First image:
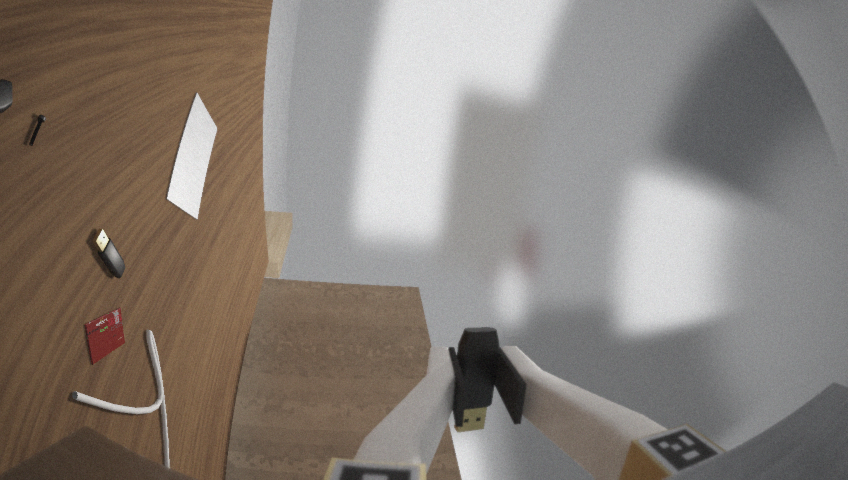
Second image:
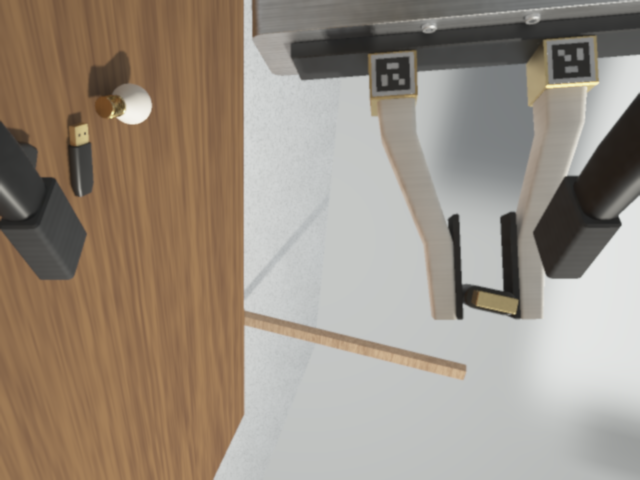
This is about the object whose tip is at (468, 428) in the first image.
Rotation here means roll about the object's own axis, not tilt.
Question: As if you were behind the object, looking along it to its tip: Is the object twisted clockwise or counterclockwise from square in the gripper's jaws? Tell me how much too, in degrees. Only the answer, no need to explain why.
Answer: 13.8 deg counterclockwise
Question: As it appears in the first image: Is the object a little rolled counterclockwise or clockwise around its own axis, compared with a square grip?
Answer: Counterclockwise
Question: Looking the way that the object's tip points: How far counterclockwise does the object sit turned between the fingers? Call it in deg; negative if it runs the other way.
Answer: 13.8
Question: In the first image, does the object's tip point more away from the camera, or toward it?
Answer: Away
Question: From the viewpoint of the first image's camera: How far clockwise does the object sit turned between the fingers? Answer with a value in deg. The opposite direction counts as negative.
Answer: -13.8
